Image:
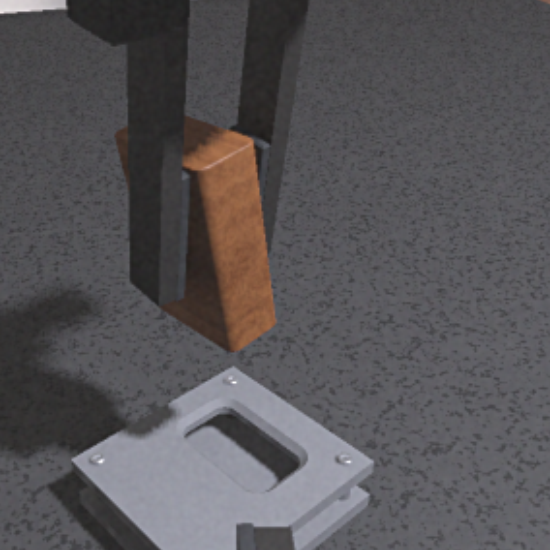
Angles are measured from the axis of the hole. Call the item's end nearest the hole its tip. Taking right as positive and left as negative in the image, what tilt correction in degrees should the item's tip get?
-6°
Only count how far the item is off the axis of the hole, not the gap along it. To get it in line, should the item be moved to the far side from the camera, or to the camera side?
To the camera side, 1.3 mm.
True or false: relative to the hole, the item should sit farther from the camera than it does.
False
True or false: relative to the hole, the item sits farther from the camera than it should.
True
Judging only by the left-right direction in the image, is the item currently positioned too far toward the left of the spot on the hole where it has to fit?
Yes
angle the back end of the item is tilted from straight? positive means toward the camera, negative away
+4°
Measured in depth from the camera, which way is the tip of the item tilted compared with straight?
Away from the camera
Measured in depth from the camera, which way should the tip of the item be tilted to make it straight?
Toward the camera
